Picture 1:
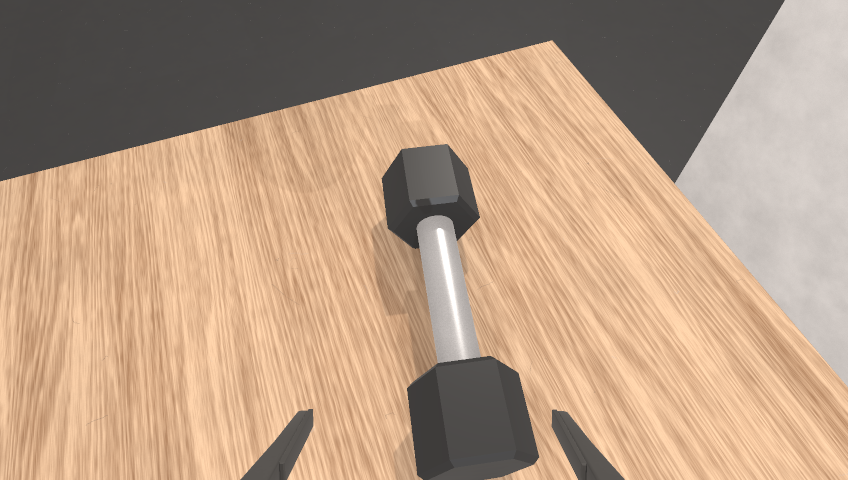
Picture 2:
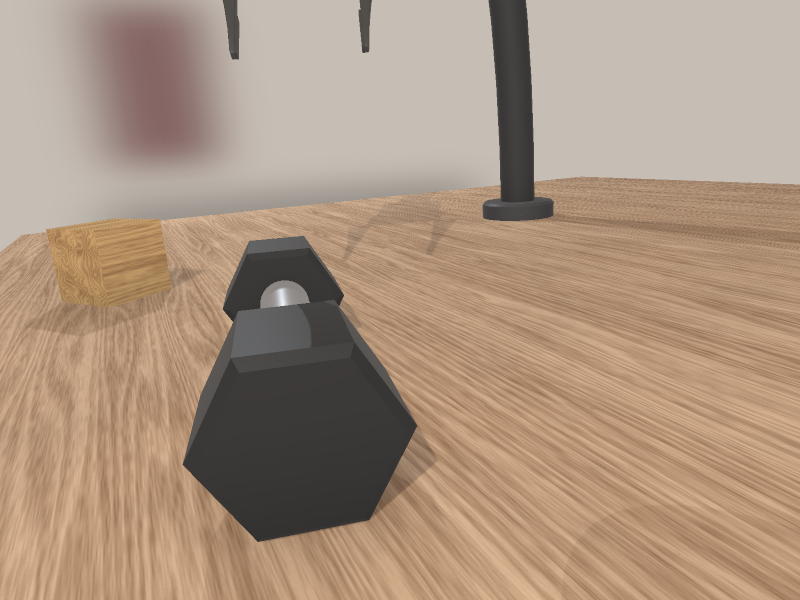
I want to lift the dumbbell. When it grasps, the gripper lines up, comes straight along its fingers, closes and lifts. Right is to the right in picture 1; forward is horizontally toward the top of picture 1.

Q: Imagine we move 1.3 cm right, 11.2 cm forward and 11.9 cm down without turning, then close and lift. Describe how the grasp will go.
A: It slips out of the fingers as they lift.

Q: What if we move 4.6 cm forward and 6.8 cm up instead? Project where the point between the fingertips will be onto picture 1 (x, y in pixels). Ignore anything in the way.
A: (430, 122)

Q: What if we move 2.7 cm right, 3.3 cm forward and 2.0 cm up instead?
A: (525, 279)
